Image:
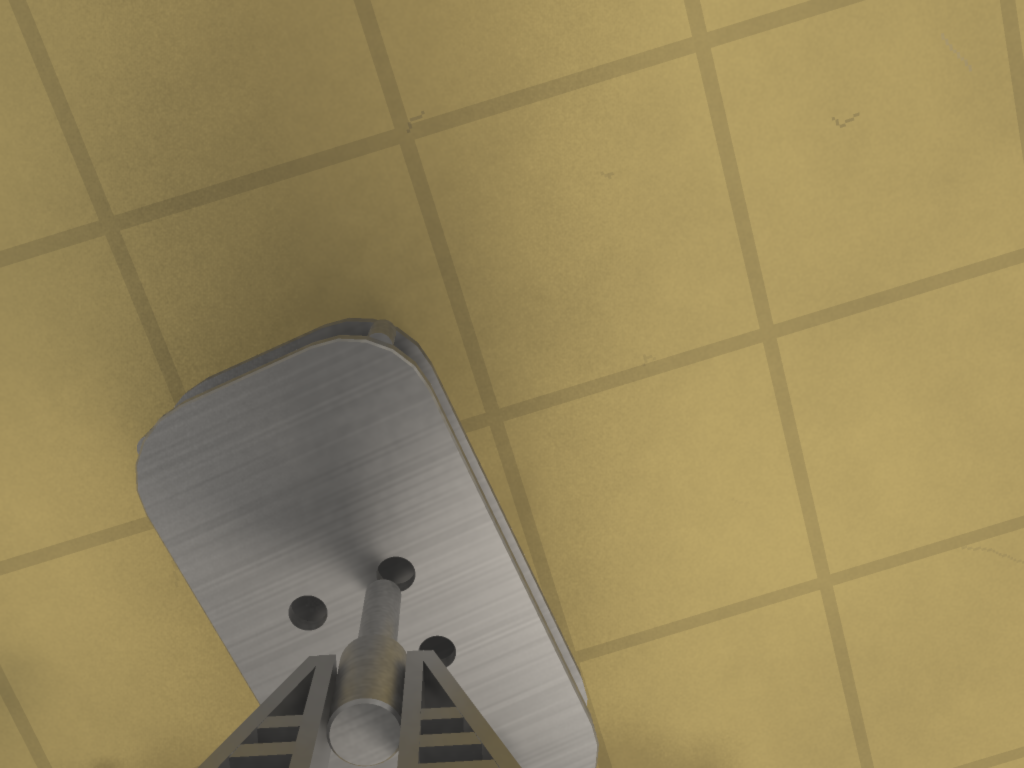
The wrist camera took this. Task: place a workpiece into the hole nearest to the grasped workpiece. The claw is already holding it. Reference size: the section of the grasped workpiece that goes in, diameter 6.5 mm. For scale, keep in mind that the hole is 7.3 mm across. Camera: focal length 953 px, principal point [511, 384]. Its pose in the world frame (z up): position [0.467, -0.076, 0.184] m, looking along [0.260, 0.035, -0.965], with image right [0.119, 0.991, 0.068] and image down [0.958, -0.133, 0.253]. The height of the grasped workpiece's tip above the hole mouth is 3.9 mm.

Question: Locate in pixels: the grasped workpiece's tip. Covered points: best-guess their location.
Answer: [383, 594]
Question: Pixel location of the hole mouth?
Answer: [395, 574]
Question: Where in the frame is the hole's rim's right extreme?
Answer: [415, 576]
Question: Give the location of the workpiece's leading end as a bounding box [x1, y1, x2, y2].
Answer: [369, 581, 397, 606]
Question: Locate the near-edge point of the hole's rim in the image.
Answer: [398, 556]
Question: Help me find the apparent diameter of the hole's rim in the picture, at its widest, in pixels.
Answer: 39 px
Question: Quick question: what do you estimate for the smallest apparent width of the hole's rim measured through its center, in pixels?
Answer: 36 px
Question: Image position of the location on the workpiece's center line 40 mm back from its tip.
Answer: [366, 725]
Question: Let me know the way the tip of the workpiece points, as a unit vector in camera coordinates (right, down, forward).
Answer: [-0.07, -0.25, 0.96]
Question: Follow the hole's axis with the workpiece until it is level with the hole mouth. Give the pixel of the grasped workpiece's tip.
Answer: [384, 584]
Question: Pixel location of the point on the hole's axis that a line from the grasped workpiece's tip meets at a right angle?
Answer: [394, 584]
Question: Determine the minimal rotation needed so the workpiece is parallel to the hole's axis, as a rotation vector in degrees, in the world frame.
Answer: [0, 0, 0]
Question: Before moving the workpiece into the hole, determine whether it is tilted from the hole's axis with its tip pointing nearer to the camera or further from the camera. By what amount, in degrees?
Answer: 0 degrees
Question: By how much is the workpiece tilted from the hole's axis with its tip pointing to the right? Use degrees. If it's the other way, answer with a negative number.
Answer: 0
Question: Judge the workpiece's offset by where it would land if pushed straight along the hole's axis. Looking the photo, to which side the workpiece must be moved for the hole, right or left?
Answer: Right
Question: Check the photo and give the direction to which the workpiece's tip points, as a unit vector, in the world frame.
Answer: [0.00, 0.00, -1.00]
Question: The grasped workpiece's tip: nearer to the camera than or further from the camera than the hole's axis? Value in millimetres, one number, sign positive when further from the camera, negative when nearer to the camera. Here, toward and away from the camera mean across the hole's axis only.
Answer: 2.2
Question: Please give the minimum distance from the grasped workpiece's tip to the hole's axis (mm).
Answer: 2.9 mm
